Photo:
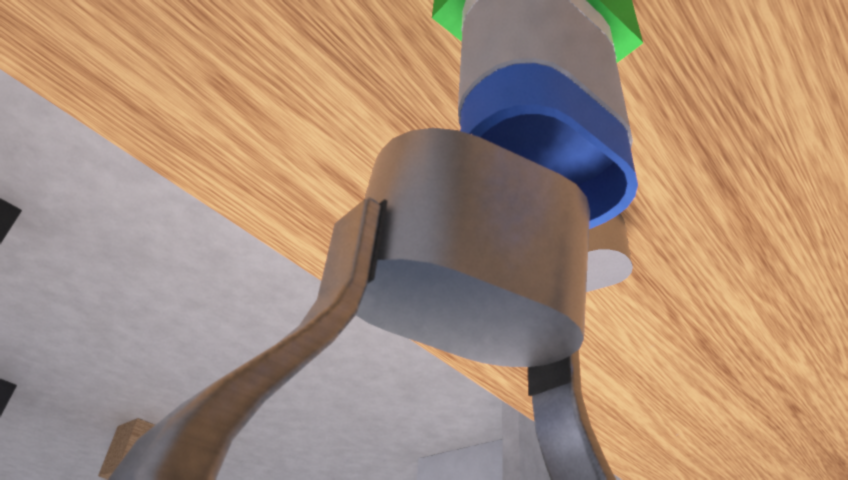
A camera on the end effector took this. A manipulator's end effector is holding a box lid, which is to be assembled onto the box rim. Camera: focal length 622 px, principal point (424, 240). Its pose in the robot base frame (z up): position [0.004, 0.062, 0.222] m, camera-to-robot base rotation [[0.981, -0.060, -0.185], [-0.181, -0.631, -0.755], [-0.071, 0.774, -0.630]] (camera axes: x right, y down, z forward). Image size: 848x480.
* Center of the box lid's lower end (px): (480, 195)
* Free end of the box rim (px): (549, 174)
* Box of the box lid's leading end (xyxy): [374, 127, 589, 249]
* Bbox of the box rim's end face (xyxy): [459, 104, 637, 231]
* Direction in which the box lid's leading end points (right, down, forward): [0.18, -0.83, 0.53]
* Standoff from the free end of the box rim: 5.0 mm
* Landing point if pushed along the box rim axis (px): (480, 178)

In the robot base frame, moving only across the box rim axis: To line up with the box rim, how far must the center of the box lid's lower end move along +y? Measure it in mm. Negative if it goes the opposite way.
-0.5

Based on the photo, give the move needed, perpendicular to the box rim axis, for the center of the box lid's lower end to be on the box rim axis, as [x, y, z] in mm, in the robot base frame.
[14.6, -0.5, 0.0]

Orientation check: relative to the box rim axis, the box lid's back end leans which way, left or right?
Left

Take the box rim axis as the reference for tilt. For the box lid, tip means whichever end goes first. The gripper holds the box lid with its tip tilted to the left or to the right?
The tip is tilted to the right.

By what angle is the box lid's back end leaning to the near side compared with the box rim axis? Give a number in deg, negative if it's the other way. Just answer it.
-5.8

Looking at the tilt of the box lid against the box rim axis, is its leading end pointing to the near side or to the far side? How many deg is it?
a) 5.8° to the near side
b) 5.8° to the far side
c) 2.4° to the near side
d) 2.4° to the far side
a

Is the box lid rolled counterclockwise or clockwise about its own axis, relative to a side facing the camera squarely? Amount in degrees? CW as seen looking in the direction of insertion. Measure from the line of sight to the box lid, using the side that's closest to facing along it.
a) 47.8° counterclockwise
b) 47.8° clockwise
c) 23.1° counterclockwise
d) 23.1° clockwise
d

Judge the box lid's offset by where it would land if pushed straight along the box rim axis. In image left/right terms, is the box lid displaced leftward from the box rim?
Yes

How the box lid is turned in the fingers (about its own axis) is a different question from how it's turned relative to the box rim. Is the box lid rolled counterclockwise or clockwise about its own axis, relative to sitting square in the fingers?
Counterclockwise

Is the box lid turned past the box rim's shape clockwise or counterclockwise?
counterclockwise

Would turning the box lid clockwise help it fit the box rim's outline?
Yes.
